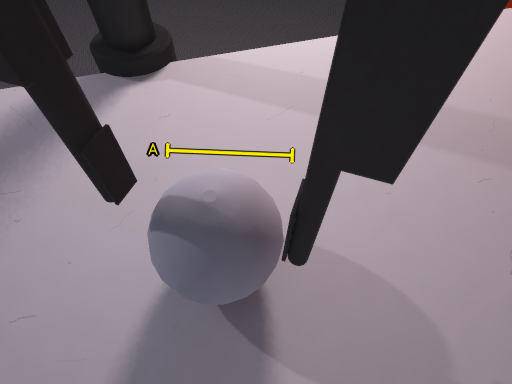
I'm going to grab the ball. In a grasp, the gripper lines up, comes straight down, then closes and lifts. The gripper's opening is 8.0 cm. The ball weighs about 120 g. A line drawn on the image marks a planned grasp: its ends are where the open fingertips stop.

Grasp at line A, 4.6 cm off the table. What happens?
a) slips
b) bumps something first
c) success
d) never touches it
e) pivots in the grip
d
